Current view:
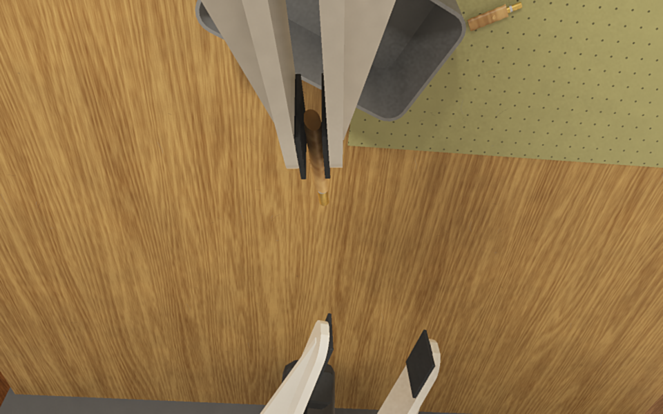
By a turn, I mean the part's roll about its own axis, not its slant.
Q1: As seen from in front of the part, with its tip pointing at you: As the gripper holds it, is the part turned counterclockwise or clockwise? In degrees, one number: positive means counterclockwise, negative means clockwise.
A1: -13
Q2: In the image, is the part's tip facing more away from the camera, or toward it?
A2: Away
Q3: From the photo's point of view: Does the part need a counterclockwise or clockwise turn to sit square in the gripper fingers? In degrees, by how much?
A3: 13° clockwise
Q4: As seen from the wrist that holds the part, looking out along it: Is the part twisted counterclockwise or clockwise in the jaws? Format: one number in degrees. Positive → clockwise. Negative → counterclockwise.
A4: -13
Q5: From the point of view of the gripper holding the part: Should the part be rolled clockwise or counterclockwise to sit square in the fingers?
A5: Clockwise
